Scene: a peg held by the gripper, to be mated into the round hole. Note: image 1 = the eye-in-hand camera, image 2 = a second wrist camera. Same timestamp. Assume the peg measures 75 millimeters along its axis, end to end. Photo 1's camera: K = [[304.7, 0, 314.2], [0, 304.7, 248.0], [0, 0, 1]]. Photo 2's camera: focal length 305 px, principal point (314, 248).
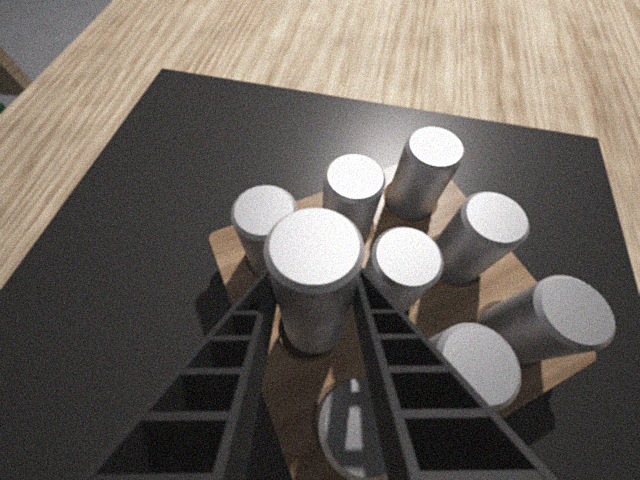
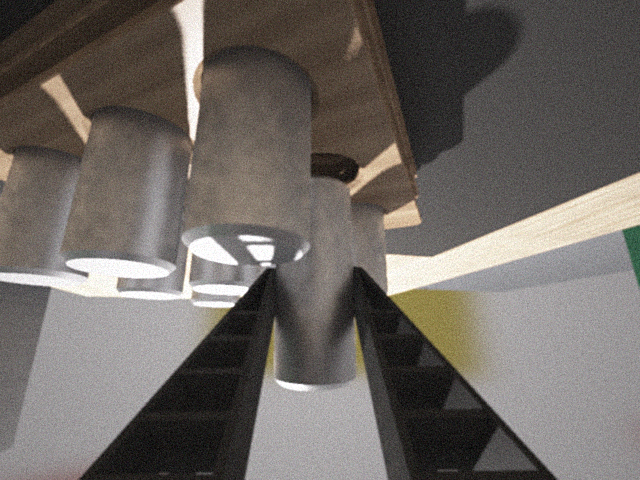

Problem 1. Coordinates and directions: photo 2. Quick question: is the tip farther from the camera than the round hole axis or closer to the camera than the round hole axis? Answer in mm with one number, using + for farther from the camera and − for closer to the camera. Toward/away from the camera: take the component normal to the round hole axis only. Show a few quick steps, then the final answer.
Photo 2: tip at (313, 188), round hole at (322, 176)
Photo 1: tip at (314, 323), round hole at (307, 326)
Let g be the gap along the axis, d the offset away from photo 2's camera, and s the offset to the right in photo 2
s ≈ -3.7 mm
In photo 2 it looks 4.8 mm out along the axis: 0.87 g + 0.49 d + 0.01 s = 4.8
In photo 1 it looks 1.4 mm out along the axis: 0.21 g + 0.98 d + 0.04 s = 1.4
Solving: g = 5.3 mm, d = 0.4 mm
Final answer: 0.4

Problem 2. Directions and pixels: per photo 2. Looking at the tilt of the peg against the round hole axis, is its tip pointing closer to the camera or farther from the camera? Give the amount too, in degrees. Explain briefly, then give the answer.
If it were straight, the peg would be seen about 63° from end-on
It's seen about 68° from end-on
Its back end leans 68 - 63 = 5° farther from the camera, so its tip points closer to the camera
Final answer: 5 degrees closer

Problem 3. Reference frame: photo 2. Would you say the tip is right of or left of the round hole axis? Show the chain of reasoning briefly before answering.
Tip at (313, 188), round hole at (322, 176)
Gap along the axis ≈ 5.3 mm
Pushed straight in, it lands at (313, 177)
Its miss has a component of 8.9 px left
Scale that way ≈ 2.37 px/mm
Offset = 8.9 / 2.37 = 3.8 mm
Final answer: left
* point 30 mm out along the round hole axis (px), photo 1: (306, 311)
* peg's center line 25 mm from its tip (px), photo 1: (314, 305)
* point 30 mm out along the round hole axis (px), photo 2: (322, 245)
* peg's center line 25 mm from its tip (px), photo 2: (314, 247)
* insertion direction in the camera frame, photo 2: [0.00, -0.96, 0.28]
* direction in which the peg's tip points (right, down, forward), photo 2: [-0.01, -0.98, 0.20]
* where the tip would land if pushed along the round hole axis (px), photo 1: (314, 325)
